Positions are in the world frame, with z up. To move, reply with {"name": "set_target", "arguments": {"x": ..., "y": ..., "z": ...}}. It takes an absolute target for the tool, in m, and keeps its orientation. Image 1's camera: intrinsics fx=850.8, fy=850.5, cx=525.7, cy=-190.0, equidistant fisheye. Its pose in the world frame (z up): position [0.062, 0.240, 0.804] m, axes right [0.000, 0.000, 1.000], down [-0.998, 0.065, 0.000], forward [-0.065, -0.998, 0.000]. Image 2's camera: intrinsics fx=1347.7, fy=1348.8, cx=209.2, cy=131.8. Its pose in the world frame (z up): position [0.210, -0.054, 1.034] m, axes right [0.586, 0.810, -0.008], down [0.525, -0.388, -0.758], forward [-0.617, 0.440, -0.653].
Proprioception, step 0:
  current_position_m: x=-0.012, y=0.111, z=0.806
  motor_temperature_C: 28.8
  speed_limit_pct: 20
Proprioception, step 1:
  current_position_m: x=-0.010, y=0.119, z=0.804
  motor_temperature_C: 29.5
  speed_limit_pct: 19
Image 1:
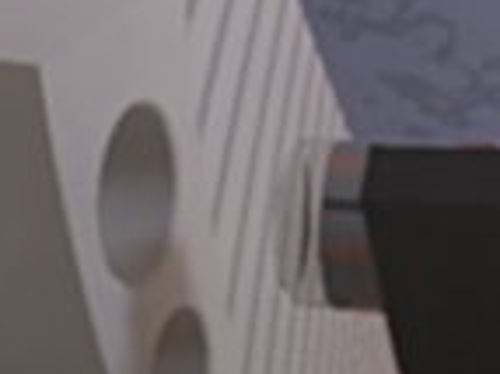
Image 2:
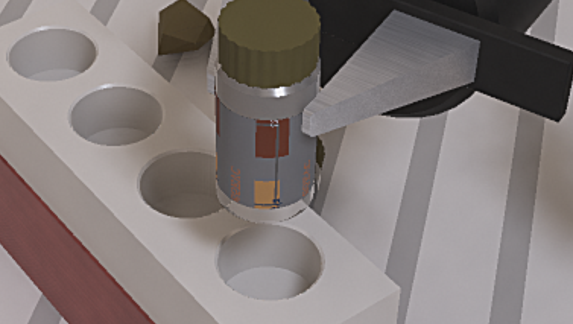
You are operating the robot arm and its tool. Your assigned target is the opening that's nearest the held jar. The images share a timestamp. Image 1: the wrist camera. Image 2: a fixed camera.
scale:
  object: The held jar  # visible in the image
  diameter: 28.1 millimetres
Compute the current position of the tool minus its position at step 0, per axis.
x=0.002, y=0.008, z=-0.002

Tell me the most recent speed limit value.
19%
